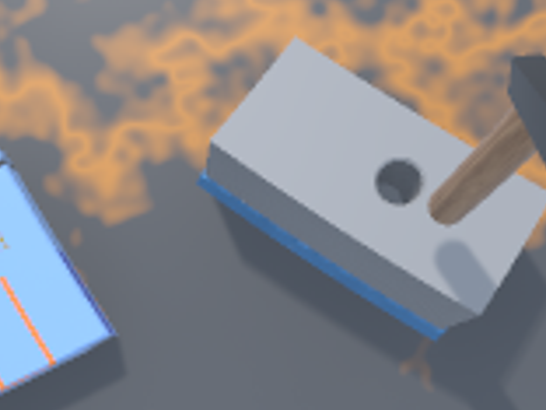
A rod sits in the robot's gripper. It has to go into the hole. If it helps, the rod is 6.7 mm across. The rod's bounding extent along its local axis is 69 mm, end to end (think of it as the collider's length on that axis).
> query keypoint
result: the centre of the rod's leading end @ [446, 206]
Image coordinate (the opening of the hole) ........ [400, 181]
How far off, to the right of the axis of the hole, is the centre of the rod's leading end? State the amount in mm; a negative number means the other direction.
4.4
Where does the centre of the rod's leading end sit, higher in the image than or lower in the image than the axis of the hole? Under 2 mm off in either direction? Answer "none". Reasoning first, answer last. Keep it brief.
Tip at [446, 206], hole at [400, 181]
Gap along the axis ≈ 11.1 mm
Pushed straight in, it lands at [430, 221]
Its miss has a component of 42.6 px toward the bottom of the picture
Scale that way ≈ 5.37 px/mm
Offset = 42.6 / 5.37 = 7.9 mm
Answer: Lower
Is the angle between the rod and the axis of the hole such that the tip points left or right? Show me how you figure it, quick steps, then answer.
Tip at [446, 206]
30 mm back along its center line: [508, 146]
If it were straight, that would be at [504, 156]
The difference has a component of 5.9 px right
At about 7.01 px/mm, that's 5.9 / 7.01 = 0.8 mm
Its back end leans asin(0.8 / 30) = 2° that way, so its tip points left
Answer: Left
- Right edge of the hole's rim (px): [423, 179]
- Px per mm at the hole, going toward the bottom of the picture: 5.3
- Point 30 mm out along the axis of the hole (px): [444, 131]
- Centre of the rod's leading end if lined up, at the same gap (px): [415, 165]
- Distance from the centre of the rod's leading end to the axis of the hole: 9.0 mm
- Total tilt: 3 deg
